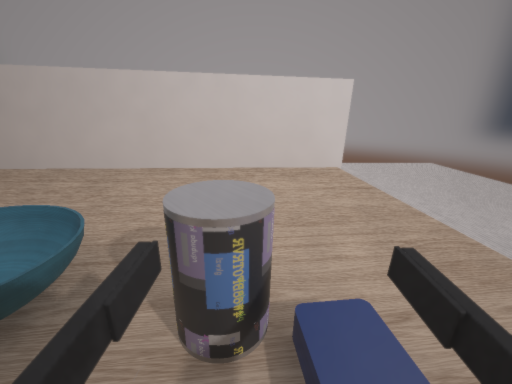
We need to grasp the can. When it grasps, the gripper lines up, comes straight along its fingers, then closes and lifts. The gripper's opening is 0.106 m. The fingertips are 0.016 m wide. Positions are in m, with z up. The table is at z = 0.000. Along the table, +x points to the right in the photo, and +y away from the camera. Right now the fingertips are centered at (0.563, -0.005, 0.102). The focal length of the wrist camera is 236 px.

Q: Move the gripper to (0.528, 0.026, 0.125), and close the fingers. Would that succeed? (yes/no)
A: no
